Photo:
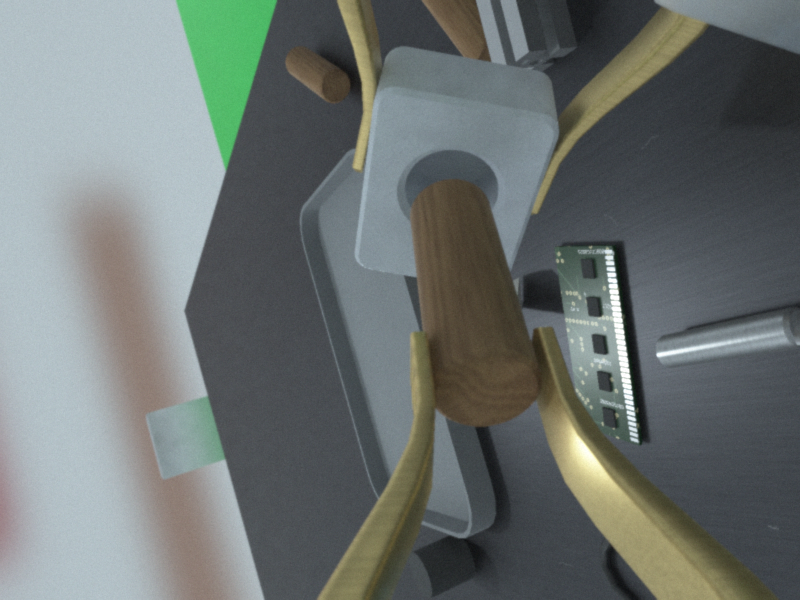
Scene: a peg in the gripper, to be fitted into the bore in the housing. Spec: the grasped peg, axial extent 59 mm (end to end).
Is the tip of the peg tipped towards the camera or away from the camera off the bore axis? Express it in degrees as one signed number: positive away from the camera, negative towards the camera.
5
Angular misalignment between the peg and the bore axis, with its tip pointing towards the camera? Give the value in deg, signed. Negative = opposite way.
-5
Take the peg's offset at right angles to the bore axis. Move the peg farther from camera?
Yes
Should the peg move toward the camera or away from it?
away
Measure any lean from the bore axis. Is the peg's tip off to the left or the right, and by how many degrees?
The left, 8°
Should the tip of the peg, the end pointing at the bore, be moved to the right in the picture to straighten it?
Yes
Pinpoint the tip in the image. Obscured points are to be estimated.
(449, 212)
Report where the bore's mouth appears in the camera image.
(451, 195)
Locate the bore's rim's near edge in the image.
(454, 154)
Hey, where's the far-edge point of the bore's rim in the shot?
(448, 232)
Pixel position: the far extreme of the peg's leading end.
(448, 243)
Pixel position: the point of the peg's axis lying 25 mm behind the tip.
(462, 275)
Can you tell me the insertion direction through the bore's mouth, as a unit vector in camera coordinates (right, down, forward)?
[0.10, -0.69, 0.72]
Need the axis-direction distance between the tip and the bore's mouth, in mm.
13.7
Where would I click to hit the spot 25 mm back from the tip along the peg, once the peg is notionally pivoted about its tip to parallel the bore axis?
(444, 282)
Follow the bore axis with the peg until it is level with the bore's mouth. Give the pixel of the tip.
(452, 181)
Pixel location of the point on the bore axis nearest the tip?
(448, 227)
